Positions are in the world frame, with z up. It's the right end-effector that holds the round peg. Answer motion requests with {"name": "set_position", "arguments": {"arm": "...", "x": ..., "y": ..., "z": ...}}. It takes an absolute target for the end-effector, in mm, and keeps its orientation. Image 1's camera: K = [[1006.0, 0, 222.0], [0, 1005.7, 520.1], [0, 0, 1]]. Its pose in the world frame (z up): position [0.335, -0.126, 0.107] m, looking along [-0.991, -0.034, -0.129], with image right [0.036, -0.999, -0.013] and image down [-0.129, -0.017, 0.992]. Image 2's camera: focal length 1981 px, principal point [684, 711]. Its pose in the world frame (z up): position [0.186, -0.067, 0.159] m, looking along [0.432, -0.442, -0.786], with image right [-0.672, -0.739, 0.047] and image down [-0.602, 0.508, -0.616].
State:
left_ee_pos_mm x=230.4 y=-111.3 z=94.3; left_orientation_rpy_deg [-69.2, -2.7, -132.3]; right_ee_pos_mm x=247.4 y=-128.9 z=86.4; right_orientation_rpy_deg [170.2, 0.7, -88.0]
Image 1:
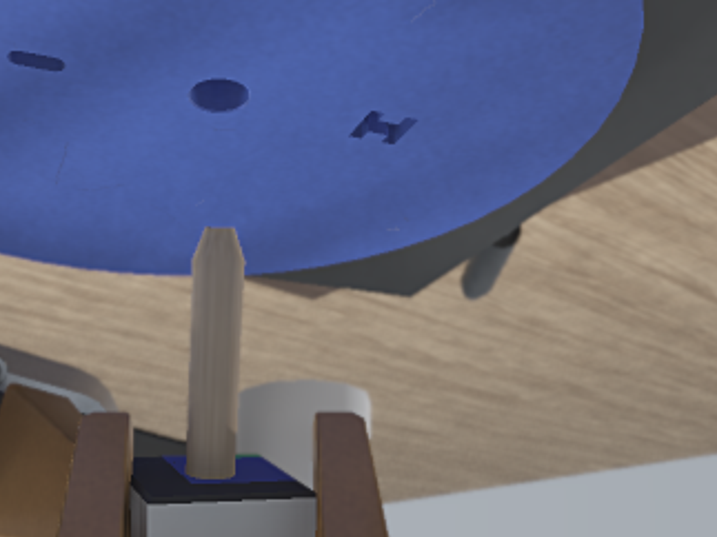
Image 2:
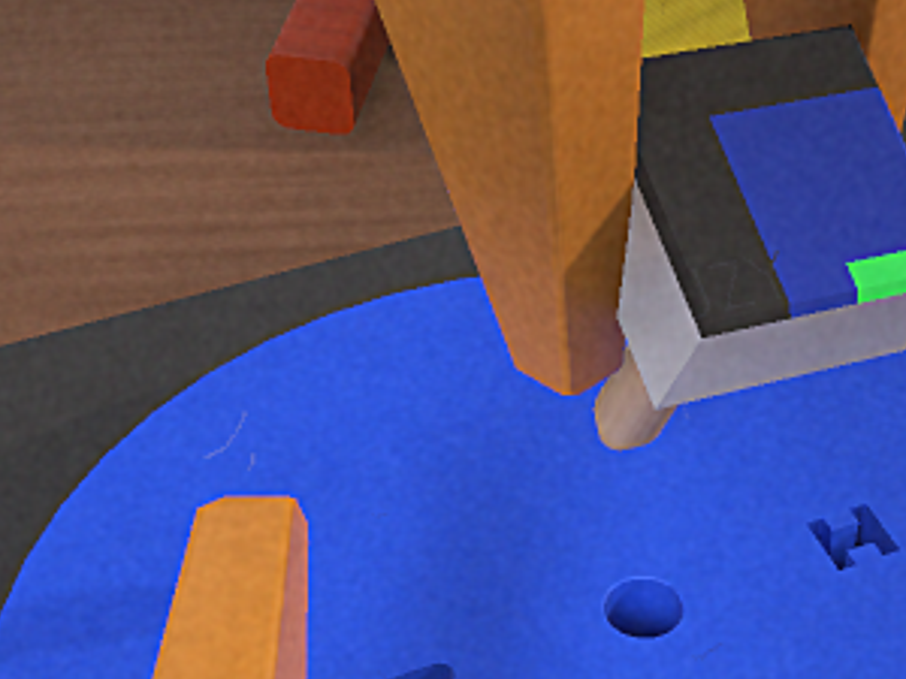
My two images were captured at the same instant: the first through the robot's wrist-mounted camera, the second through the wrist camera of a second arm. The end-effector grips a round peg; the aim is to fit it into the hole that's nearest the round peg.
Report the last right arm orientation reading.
[170.2, 0.7, -88.0]

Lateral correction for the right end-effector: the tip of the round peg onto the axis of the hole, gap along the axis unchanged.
{"name": "set_position", "arguments": {"arm": "right", "x": 244.1, "y": -128.8, "z": 86.4}}
